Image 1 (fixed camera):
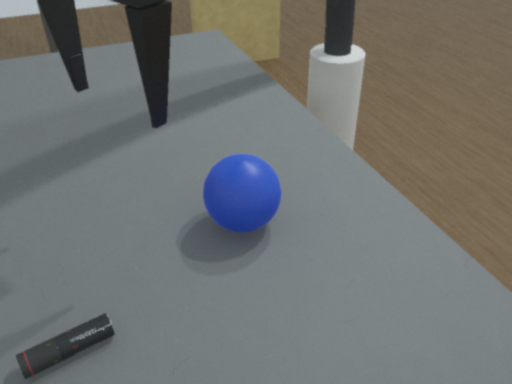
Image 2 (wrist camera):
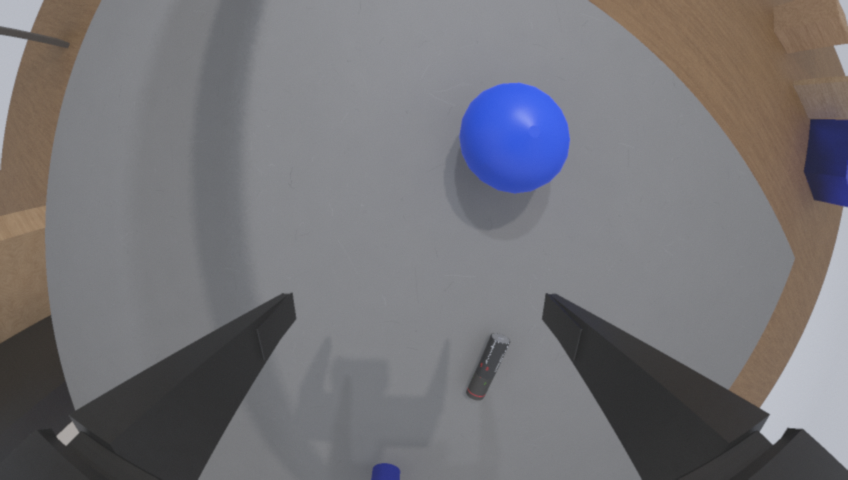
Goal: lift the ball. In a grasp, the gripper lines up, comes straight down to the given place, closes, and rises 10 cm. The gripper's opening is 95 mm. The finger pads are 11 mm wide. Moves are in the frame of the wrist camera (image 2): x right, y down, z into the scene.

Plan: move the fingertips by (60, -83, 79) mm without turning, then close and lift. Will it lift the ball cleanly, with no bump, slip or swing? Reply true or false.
true

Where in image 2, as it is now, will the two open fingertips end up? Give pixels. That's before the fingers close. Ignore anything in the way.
(441, 147) and (579, 155)
